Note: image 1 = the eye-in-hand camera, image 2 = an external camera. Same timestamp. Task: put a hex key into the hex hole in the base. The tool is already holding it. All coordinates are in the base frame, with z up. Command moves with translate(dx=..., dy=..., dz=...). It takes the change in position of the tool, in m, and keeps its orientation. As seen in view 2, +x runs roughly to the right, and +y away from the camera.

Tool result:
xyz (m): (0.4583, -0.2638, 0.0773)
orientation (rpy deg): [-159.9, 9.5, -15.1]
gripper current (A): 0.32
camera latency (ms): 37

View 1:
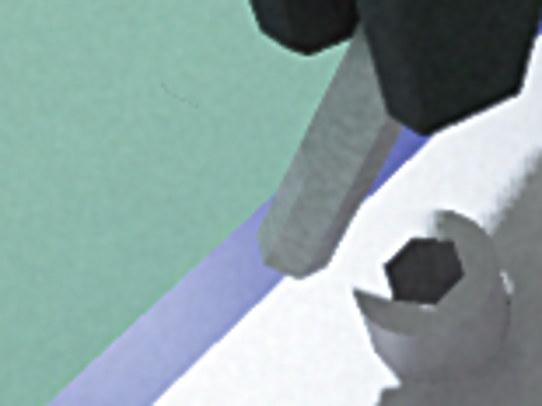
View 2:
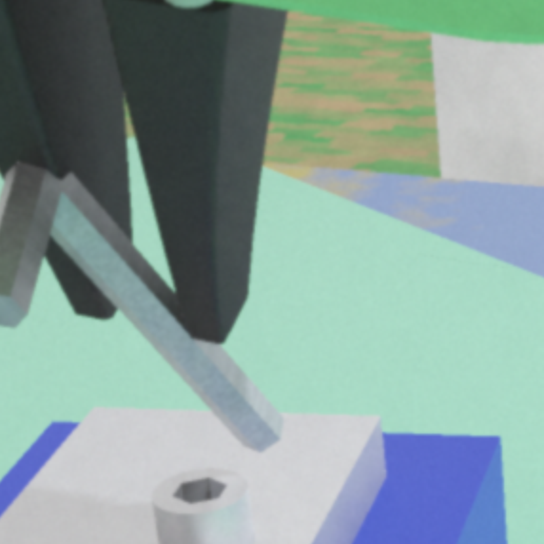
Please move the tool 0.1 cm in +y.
translate(dx=0.0000, dy=0.0010, dz=0.0000)

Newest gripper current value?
0.32 A

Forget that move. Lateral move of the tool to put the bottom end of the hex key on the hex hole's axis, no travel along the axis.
translate(dx=-0.0084, dy=-0.0056, dz=0.0000)
